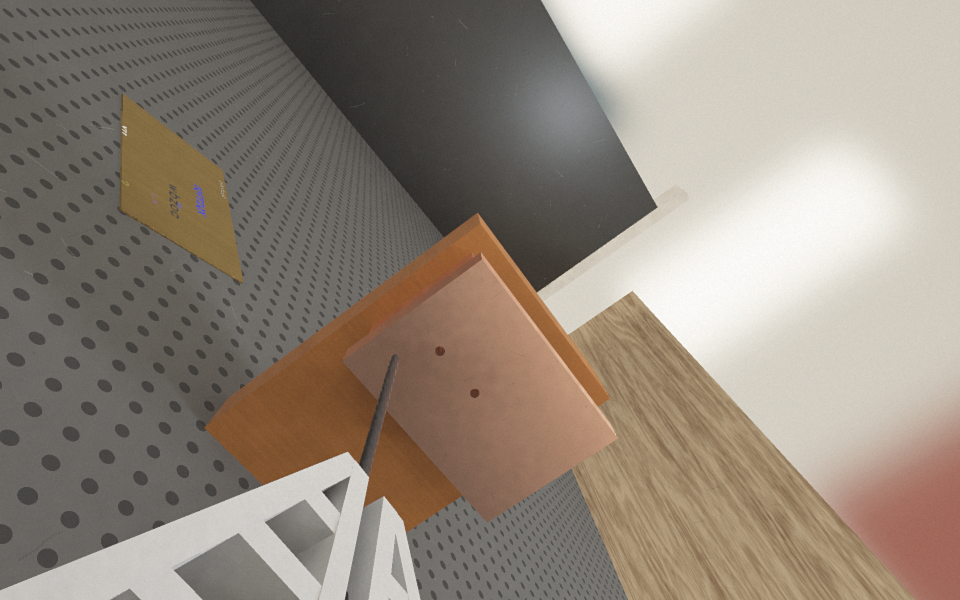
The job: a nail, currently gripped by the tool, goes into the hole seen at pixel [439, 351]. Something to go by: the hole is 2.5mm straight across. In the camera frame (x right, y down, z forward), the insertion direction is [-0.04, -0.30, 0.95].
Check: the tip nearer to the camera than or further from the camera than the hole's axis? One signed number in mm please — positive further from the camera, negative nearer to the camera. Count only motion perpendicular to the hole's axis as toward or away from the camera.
-3
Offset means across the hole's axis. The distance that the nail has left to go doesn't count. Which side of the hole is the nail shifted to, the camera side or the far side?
The camera side, 3 mm.
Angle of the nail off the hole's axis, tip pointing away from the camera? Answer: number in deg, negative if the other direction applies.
+0.1
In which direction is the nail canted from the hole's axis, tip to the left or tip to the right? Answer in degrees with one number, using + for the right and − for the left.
+0.7
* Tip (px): (396, 353)
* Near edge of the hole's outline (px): (440, 346)
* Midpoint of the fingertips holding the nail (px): (351, 500)
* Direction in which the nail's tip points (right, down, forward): [-0.03, -0.30, 0.95]
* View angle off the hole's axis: 22.6°
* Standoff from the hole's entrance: 13 mm
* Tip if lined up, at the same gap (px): (438, 374)
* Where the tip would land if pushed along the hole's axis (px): (401, 332)
